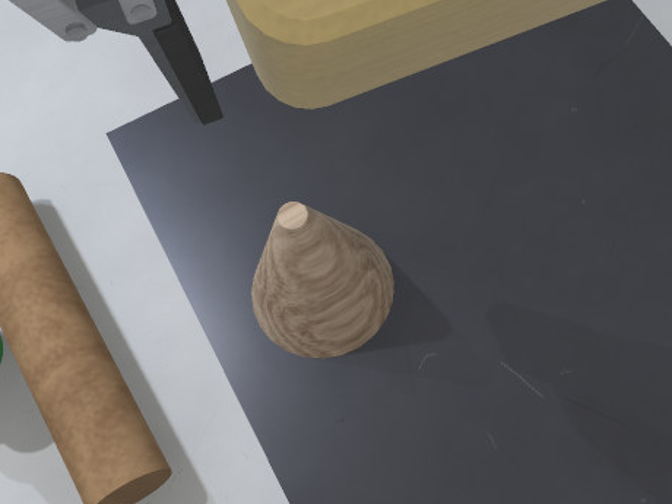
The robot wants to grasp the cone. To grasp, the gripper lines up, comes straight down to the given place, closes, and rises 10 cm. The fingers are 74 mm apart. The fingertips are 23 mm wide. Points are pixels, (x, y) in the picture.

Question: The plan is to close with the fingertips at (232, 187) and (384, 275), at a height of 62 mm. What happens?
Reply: It's held firmly, and lifts cleanly.
